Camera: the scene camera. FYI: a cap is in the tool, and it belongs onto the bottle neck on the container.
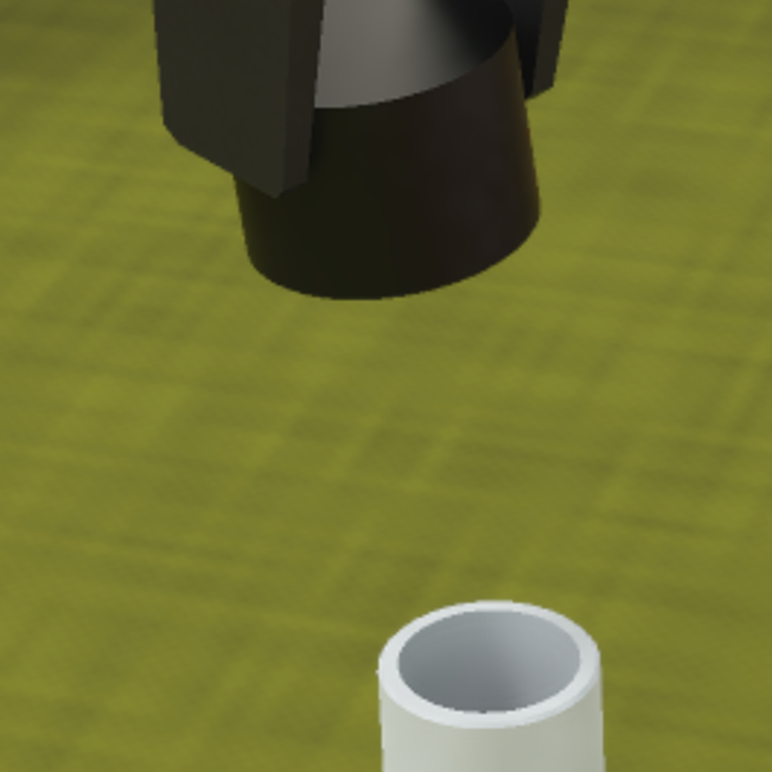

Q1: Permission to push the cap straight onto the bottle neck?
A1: No. Swing the cap's top 5.6 deg to the right, pivoting on its lower end. Shift the cap 5.8 mm to the right and 5.9 mm nearer to the camera. Then push it straight on.
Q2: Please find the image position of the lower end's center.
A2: (393, 228)
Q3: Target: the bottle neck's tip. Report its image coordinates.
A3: (489, 660)
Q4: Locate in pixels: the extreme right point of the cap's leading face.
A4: (541, 208)
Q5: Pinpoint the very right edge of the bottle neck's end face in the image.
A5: (600, 655)
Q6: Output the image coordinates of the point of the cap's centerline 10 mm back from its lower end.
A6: (374, 114)
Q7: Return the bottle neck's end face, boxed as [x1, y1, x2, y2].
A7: [378, 599, 600, 724]
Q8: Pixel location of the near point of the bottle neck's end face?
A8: (493, 724)
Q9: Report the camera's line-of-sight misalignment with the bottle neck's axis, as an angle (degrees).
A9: 56.2 deg
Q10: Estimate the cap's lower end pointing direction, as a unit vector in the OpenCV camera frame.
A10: [0.15, 0.90, 0.41]
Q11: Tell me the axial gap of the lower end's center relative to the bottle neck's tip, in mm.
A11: 36.4 mm
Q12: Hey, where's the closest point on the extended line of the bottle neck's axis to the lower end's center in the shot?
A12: (470, 261)
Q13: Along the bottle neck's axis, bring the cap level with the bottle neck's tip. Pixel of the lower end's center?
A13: (415, 623)
